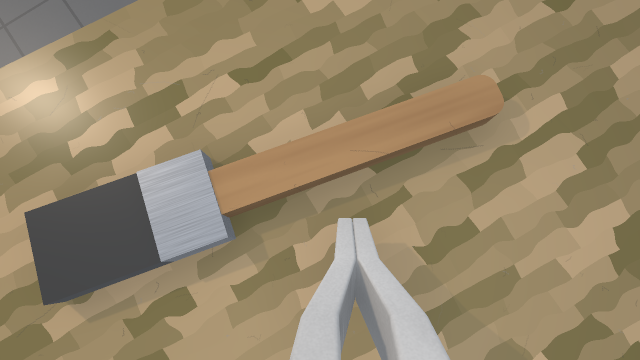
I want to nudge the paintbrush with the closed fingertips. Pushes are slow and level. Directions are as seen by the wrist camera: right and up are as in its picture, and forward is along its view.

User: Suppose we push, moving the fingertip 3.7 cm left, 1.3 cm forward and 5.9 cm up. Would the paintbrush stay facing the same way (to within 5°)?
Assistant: No

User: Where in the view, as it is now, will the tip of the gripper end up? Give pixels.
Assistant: [261, 92]

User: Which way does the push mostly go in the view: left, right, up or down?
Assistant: up

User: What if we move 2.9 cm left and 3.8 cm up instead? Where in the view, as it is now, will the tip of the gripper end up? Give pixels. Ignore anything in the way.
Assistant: [276, 140]

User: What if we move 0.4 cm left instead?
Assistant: [341, 239]

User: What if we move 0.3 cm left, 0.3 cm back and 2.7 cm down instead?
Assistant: [343, 313]

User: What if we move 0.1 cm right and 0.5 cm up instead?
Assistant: [354, 226]
